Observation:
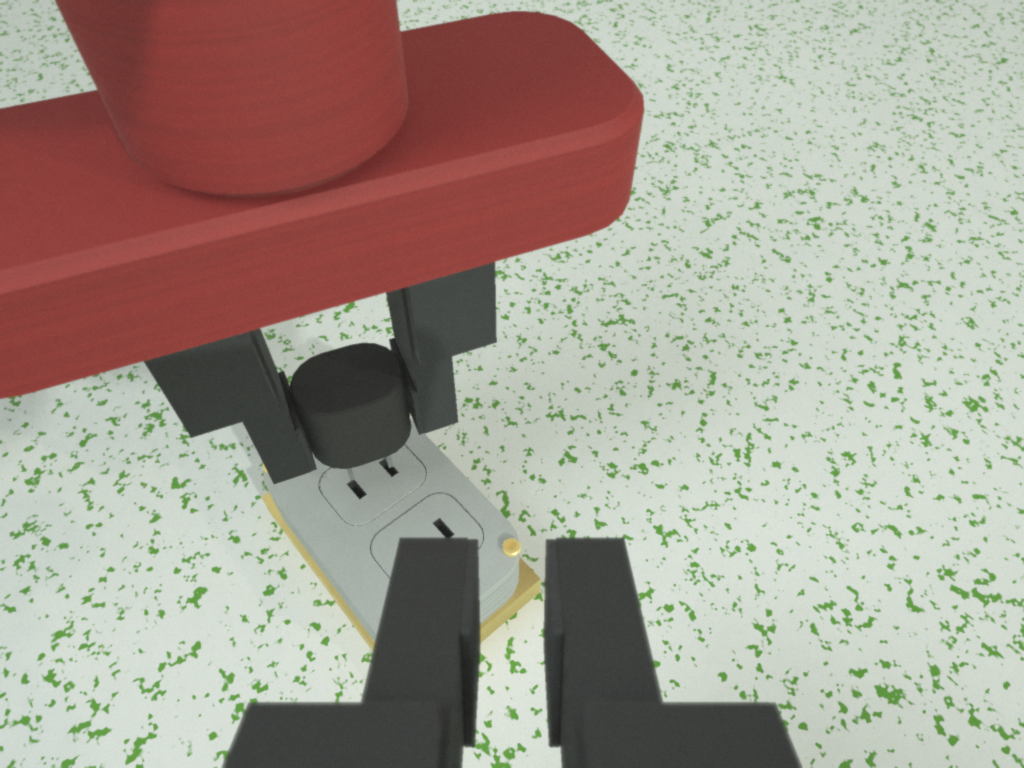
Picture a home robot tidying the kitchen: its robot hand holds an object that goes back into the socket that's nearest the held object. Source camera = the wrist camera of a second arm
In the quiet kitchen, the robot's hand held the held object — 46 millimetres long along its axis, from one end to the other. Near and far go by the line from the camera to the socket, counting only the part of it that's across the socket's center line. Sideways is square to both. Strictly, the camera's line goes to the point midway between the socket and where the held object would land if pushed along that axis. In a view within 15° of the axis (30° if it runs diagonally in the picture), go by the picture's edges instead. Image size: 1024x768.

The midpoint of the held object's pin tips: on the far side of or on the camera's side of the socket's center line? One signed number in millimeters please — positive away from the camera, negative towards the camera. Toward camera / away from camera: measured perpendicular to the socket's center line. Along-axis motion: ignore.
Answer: -0.1
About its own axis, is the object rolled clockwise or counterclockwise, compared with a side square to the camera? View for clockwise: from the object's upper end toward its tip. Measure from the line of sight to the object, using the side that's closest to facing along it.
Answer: Counterclockwise
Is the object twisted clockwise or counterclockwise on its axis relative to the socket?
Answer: Clockwise
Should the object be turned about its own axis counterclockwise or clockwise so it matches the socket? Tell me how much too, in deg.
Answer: 18° counterclockwise
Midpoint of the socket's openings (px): (372, 478)
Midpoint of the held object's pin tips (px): (369, 466)
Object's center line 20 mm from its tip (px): (360, 430)
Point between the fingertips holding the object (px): (359, 424)
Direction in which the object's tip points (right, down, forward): [-0.02, 0.62, 0.78]
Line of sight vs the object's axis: 33°
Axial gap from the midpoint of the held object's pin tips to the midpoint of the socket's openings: 7.5 mm
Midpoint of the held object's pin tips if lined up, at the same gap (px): (369, 466)
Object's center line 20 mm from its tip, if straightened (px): (359, 431)
